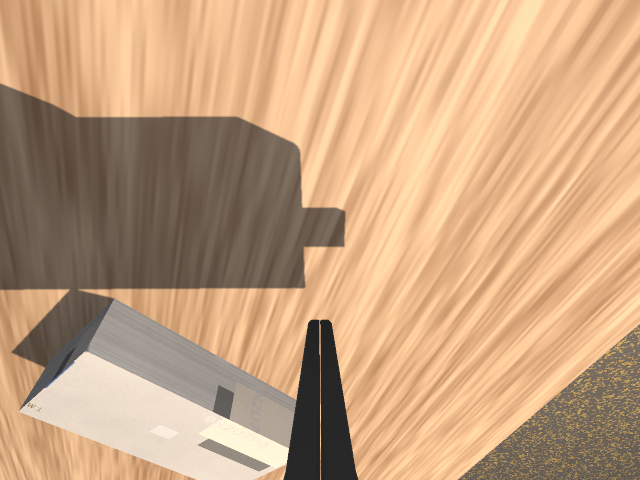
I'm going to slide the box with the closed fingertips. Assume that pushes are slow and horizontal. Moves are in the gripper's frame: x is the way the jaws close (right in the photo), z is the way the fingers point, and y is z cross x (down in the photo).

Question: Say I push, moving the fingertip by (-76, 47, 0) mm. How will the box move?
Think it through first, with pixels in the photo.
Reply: The push goes from (319, 324) to (118, 408).
In the photo, it goes mostly left.
The center of mass is at (179, 408). Projected to the push's height, it's at (176, 417).
The push's line passes above the center of mass.
Pushing left, above the center of mass, turns it counterclockwise.
Answer: It slides, and turns counterclockwise by about 40° (seen from above).
